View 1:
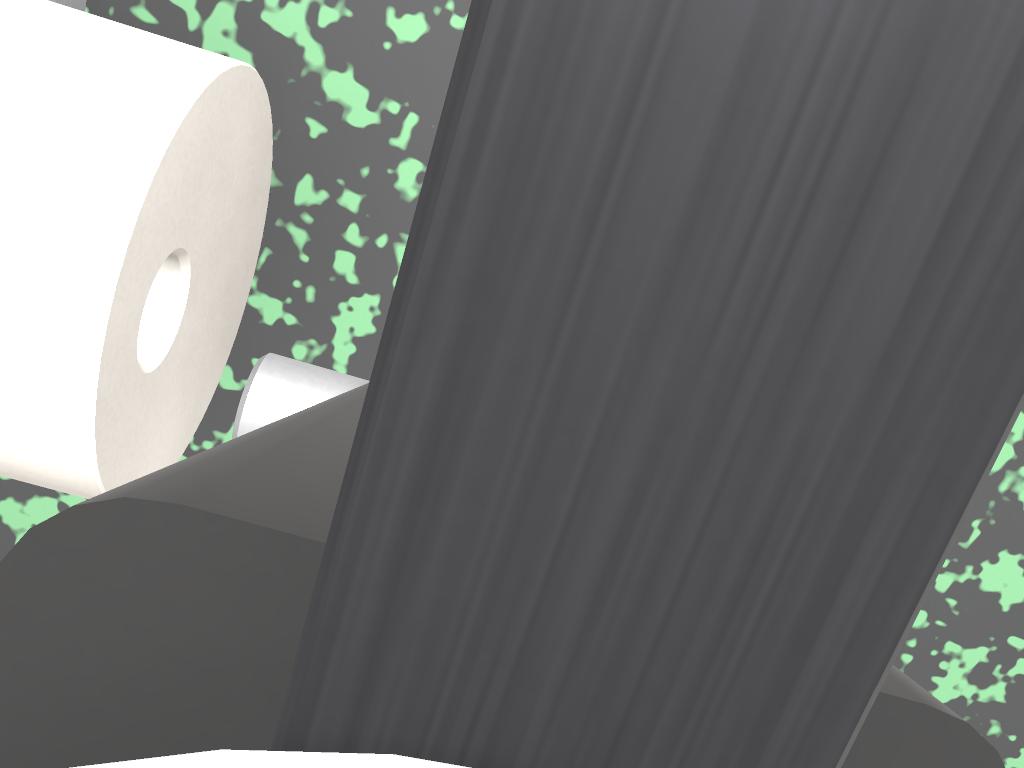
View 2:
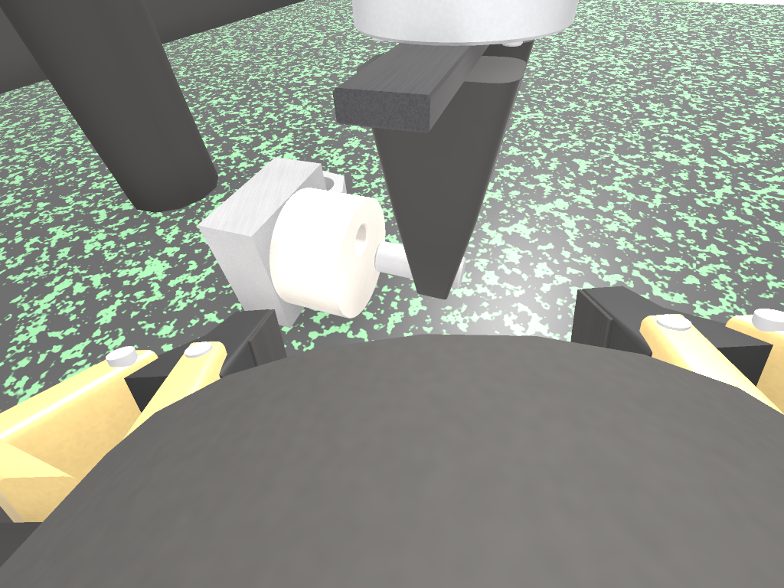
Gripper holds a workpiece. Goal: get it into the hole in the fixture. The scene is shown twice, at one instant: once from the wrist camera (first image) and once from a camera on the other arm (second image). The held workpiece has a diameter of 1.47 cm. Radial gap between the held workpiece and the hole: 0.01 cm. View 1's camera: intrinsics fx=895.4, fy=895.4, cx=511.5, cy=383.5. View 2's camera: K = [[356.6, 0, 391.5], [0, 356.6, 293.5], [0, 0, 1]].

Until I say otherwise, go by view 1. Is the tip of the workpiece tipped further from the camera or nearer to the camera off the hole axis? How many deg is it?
0.0°
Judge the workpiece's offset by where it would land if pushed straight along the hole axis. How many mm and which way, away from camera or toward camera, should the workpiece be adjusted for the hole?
3 mm toward the camera.
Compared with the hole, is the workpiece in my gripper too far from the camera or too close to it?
It's too far from the camera.
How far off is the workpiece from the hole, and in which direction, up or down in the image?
9 mm down
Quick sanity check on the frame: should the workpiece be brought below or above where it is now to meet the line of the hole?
Above
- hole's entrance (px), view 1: (165, 310)
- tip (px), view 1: (249, 403)
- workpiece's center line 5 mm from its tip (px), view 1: (285, 413)
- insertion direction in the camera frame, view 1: [-0.96, -0.28, -0.09]
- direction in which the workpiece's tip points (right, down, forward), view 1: [-0.96, -0.28, -0.09]
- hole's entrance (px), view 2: (362, 239)
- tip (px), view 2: (379, 256)
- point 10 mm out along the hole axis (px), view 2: (380, 243)
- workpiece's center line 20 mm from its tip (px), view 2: (419, 264)
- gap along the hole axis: 13 mm
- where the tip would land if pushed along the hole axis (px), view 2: (354, 251)
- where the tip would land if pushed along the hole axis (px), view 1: (152, 376)
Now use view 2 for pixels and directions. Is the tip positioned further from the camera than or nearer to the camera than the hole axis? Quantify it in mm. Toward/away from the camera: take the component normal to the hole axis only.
7 mm nearer
